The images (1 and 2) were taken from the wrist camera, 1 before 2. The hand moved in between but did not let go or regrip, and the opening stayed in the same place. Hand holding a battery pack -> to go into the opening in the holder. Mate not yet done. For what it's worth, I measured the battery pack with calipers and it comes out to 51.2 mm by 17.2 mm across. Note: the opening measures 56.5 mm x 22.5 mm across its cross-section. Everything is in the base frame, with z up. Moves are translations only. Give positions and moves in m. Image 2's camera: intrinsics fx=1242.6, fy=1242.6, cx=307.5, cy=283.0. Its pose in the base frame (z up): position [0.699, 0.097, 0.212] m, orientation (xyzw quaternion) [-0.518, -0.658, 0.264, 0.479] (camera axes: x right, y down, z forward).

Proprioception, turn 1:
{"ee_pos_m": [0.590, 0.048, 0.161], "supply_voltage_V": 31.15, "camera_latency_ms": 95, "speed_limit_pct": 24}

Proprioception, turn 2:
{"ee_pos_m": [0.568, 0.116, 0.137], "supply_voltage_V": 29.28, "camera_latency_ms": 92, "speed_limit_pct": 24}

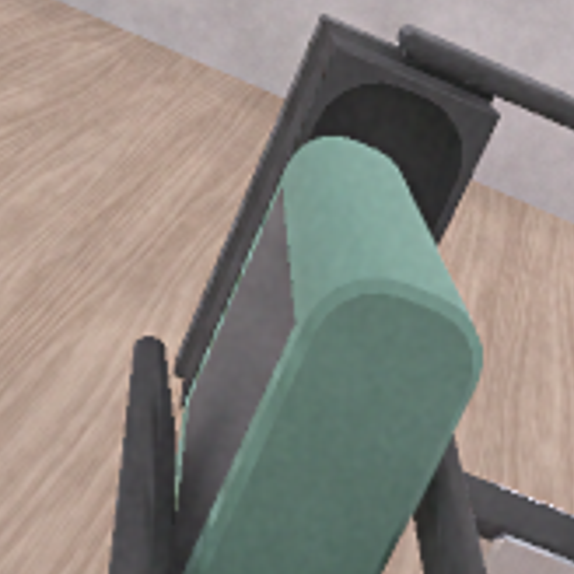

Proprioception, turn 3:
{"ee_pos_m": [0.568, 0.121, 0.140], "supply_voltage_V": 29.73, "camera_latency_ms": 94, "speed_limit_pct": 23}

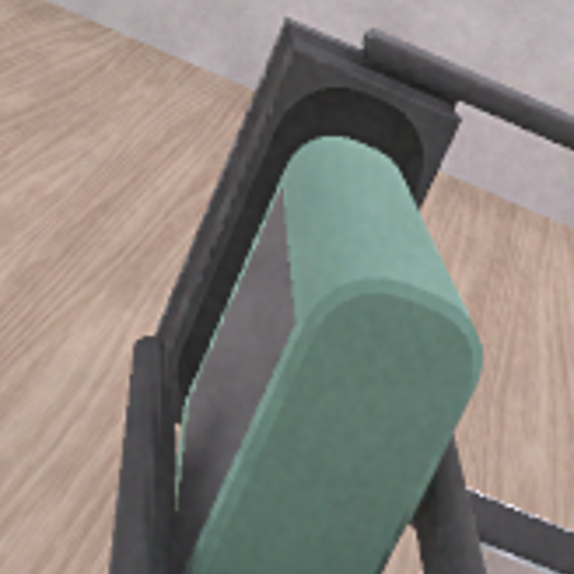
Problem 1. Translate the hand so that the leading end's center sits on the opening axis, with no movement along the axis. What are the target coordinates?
[0.568, 0.121, 0.143]
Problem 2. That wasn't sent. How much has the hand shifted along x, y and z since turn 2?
[0.000, 0.005, 0.003]
